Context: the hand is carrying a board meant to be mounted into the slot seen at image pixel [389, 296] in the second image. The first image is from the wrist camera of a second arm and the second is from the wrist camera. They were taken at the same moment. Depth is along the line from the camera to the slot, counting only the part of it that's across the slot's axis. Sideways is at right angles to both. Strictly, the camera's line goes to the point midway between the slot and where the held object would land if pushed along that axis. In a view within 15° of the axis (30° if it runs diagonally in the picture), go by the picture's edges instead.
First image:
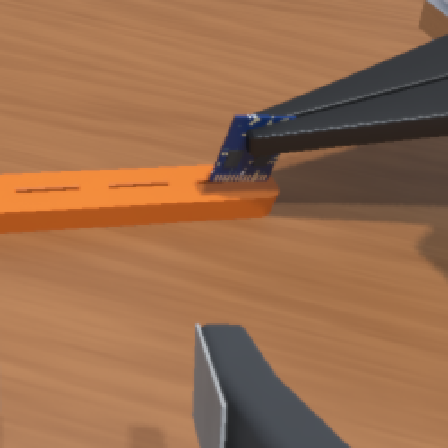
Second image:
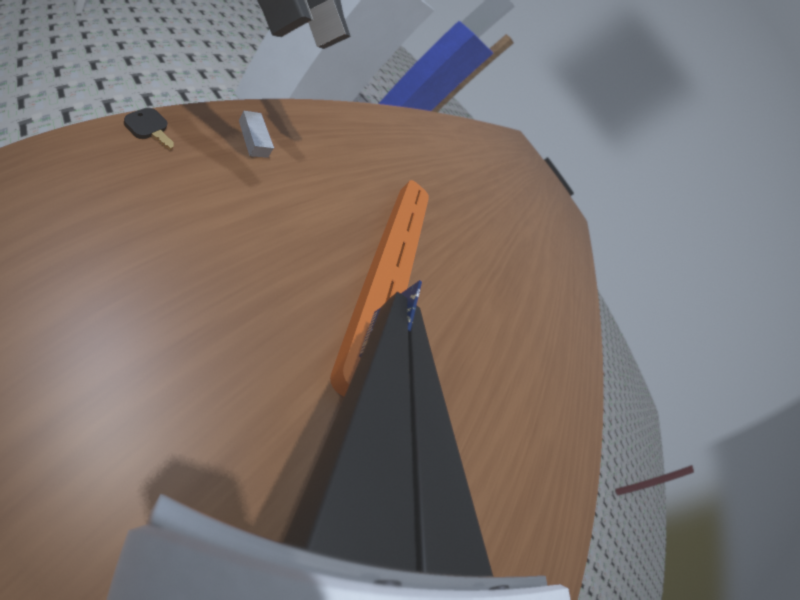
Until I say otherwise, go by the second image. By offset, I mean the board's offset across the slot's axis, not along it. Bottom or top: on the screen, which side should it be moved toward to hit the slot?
top
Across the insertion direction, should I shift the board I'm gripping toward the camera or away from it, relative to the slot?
I should shift it away from the camera.
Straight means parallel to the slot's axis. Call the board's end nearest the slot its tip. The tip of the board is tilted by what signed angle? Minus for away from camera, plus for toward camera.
-3°
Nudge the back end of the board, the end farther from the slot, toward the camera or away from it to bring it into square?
Away from it
